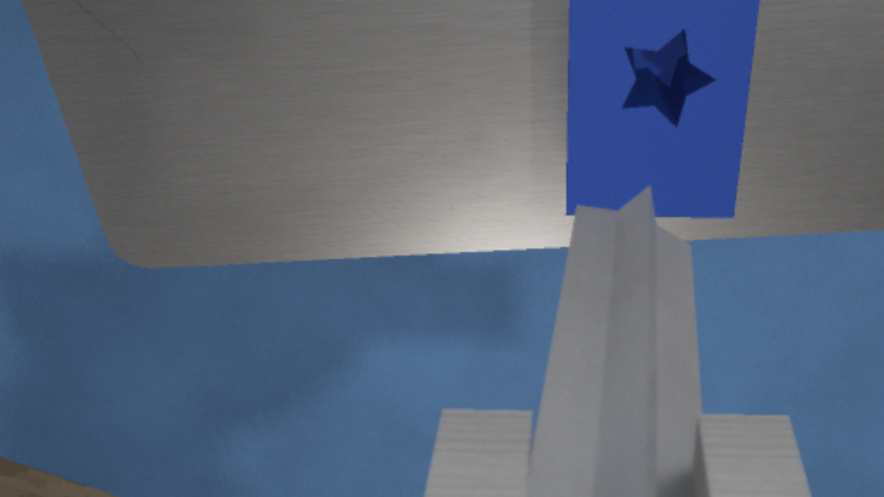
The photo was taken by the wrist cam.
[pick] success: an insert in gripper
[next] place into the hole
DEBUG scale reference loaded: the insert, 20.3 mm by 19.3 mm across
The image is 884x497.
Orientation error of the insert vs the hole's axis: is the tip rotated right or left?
Right
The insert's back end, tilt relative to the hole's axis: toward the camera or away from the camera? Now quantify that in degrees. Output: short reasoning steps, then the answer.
Tip at x=627, y=241
50 mm back along its center line: x=617, y=391
If it were straight, that would be at x=638, y=410
The difference has a component of 20.3 px toward the camera
At about 6.41 px/mm, that's 20.3 / 6.41 = 3.2 mm
Its back end leans asin(3.2 / 50) = 4° that way, so its tip points away from the camera
So: Toward, 4 degrees
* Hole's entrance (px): x=664, y=79
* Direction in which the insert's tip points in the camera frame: [0.08, -0.54, 0.84]
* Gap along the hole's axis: 81.7 mm
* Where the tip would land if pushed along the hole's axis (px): x=617, y=86
